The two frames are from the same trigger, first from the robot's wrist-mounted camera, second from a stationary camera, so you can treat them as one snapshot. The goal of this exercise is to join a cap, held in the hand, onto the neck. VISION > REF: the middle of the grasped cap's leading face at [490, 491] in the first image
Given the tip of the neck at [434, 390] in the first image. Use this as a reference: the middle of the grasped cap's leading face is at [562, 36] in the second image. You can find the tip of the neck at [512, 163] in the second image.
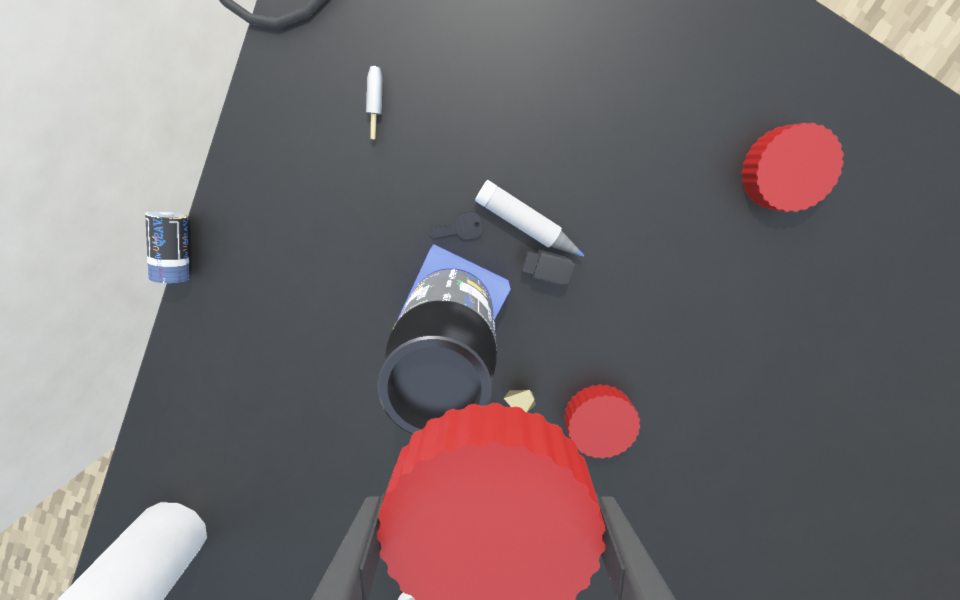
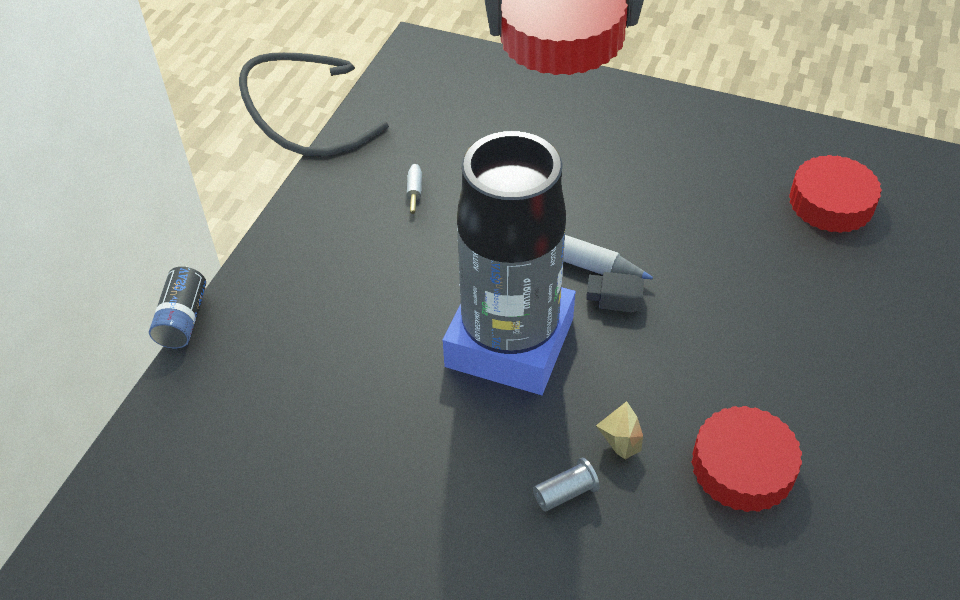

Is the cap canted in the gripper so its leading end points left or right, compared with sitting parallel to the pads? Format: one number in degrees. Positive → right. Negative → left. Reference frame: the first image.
2
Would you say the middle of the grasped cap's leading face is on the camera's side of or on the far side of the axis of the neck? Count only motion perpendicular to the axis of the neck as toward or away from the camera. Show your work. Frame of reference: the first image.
The first image: leading end at [490, 491], neck at [434, 390]
The second image: leading end at [562, 36], neck at [512, 163]
Let g be the gap along the axis, d the offset away from the first image's camera, and s the offset to the right in the first image
s ≈ 24.3 mm
In the first image it looks 26.6 mm out along the axis: 0.48 g + 0.87 d - 0.1 s = 26.6
In the second image it looks 61.9 mm out along the axis: 0.74 g - 0.67 d + 0.02 s = 61.9
Solving: g = 75.5 mm, d = -8.3 mm
Answer: camera's side
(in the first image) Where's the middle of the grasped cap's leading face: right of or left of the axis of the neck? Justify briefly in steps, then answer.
Leading end at [490, 491], neck at [434, 390]
Gap along the axis ≈ 75.7 mm
Pushed straight on, it lands at [487, 379]
Its miss has a component of 51.3 px right
Scale that way ≈ 2.11 px/mm
Offset = 51.3 / 2.11 = 24.3 mm
Answer: right
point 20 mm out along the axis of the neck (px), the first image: [429, 412]
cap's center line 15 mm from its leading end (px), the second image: [562, 10]
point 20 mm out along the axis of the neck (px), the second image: [512, 134]
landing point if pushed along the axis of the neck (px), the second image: [556, 152]
